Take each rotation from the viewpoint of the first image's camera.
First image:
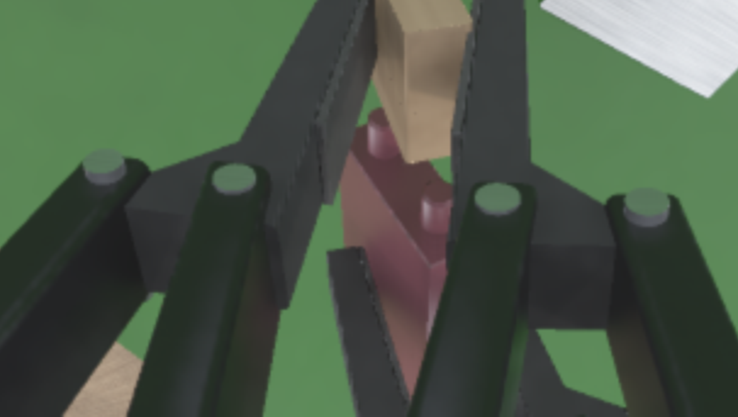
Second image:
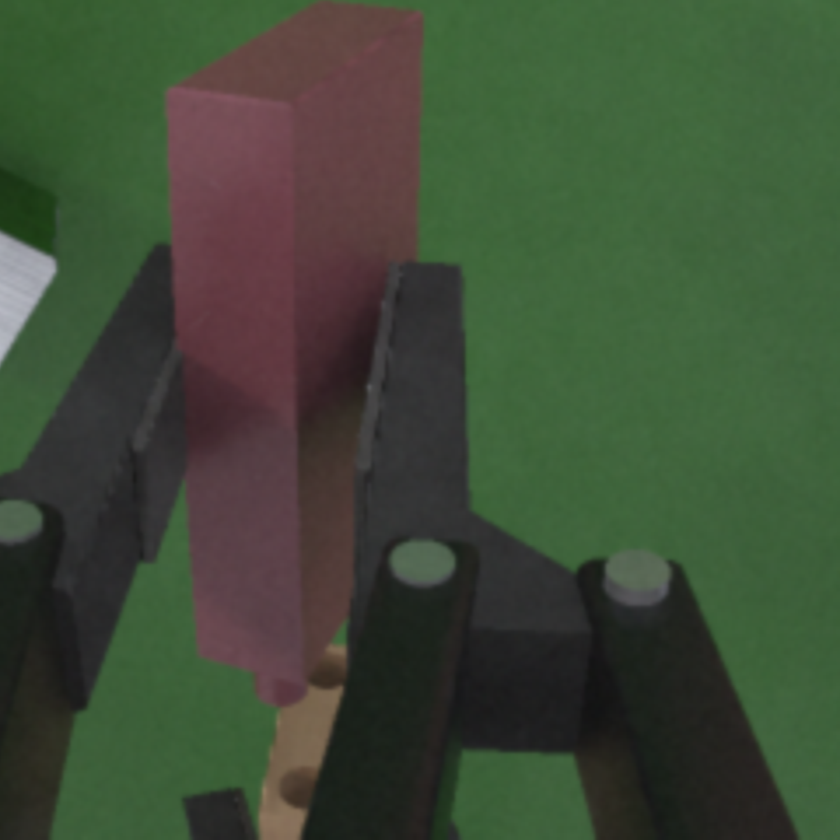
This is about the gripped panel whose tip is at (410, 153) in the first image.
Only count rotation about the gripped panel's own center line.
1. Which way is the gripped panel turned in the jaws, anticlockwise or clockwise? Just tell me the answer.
Anticlockwise
